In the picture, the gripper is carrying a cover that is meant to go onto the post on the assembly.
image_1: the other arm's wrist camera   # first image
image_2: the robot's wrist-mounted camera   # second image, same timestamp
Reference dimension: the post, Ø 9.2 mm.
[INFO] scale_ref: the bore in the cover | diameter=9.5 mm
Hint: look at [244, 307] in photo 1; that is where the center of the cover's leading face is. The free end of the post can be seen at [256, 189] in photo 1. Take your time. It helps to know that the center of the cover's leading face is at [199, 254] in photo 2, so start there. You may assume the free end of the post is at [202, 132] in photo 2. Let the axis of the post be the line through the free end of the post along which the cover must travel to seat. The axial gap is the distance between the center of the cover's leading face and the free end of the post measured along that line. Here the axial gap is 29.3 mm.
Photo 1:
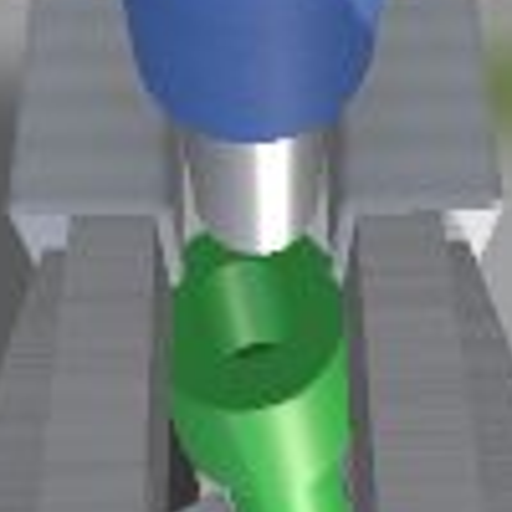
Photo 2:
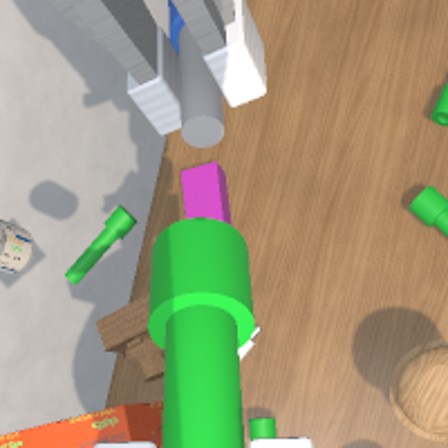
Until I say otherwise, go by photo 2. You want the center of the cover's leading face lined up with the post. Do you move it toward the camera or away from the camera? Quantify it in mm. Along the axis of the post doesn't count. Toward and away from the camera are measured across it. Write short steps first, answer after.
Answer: Photo 2: leading end at [199, 254], post at [202, 132]
Photo 1: leading end at [244, 307], post at [256, 189]
Let g be the gap along the axis, d the offset away from photo 2's camera, and s the offset to the right in photo 2
s ≈ -1.6 mm
In photo 2 it looks 21.6 mm out along the axis: 0.75 g + 0.67 d + 0.01 s = 21.6
In photo 1 it looks 10.5 mm out along the axis: 0.33 g - 0.86 d - 0.39 s = 10.5
Solving: g = 29.1 mm, d = -0.3 mm
Answer: away, 0.3 mm
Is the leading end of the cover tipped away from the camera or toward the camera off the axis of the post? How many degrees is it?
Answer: away, 16°
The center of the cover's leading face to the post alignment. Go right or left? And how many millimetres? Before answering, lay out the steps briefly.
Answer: Leading end at [199, 254], post at [202, 132]
Gap along the axis ≈ 29.3 mm
Pushed straight on, it lands at [195, 131]
Its miss has a component of 7.6 px left
Scale that way ≈ 4.73 px/mm
Offset = 7.6 / 4.73 = 1.6 mm
Answer: right, 1.6 mm
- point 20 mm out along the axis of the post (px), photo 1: [257, 268]
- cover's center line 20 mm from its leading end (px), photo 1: [267, 407]
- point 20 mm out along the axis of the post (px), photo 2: [206, 214]
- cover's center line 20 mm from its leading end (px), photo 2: [201, 336]
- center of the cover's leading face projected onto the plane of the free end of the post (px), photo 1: [238, 203]
